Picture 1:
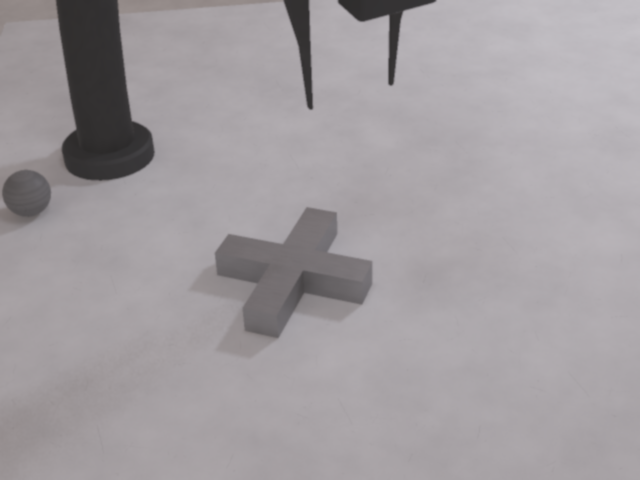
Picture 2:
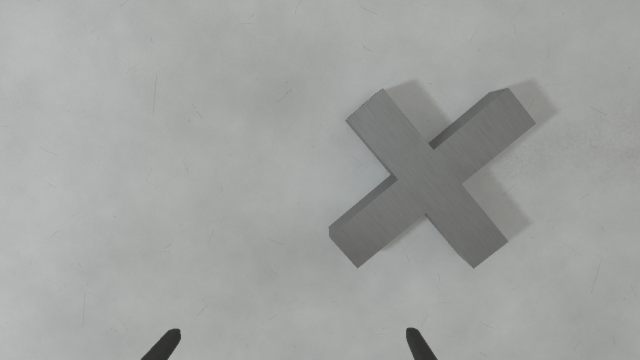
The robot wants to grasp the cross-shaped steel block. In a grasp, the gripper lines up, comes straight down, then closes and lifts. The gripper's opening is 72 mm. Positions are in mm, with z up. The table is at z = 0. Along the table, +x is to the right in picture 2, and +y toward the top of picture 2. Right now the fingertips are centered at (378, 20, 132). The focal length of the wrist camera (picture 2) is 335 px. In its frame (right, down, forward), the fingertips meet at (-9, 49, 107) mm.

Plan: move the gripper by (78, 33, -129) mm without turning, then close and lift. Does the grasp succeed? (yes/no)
yes

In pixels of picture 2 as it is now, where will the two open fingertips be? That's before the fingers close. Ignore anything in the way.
(370, 177) and (476, 176)

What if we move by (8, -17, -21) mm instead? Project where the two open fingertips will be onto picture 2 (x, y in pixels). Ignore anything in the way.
(226, 342) and (411, 341)
